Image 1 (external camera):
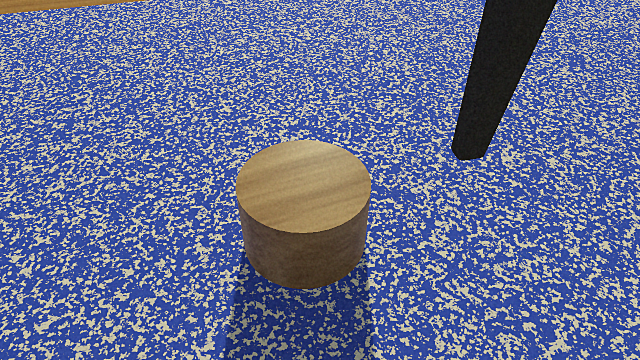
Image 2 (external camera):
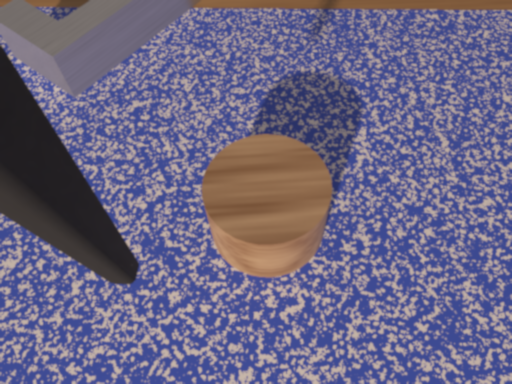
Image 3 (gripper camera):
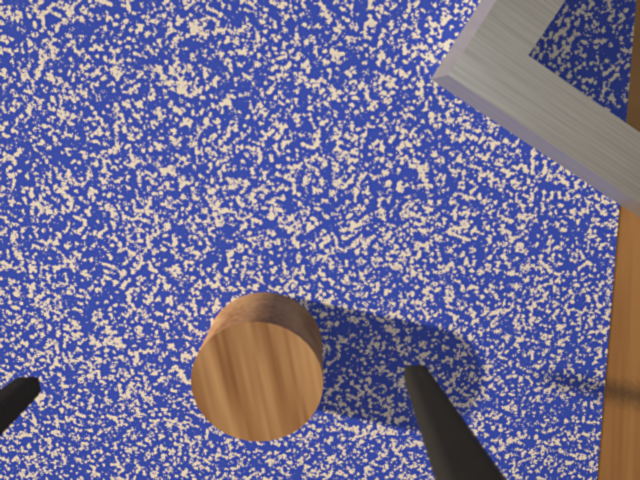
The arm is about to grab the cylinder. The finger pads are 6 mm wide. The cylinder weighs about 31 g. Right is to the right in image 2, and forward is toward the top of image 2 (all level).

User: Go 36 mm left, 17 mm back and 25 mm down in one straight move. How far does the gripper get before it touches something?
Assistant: All the way
